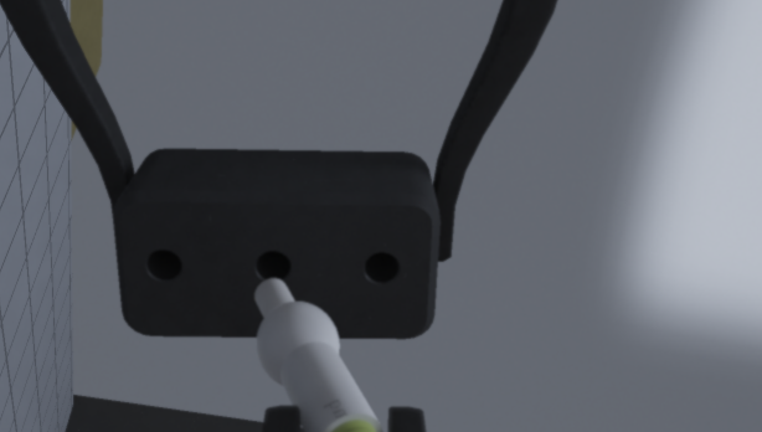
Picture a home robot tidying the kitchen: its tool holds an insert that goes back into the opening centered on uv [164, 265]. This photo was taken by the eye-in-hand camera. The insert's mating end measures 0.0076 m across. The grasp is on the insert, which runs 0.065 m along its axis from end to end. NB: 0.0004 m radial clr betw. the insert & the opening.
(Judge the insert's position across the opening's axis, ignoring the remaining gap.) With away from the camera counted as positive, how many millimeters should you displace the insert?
8.9 mm

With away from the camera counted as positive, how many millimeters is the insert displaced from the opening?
-8.9 mm

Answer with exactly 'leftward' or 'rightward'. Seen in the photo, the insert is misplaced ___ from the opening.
rightward

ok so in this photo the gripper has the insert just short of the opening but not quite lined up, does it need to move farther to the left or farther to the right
farther to the left

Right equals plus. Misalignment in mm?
25.6 mm

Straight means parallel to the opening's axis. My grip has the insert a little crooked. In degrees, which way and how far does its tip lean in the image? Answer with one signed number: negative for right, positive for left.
19°

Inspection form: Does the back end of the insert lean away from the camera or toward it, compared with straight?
The back end leans 7° toward the camera.

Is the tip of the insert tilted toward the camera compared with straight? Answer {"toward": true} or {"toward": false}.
{"toward": false}

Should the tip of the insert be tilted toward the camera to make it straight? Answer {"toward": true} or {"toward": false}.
{"toward": true}
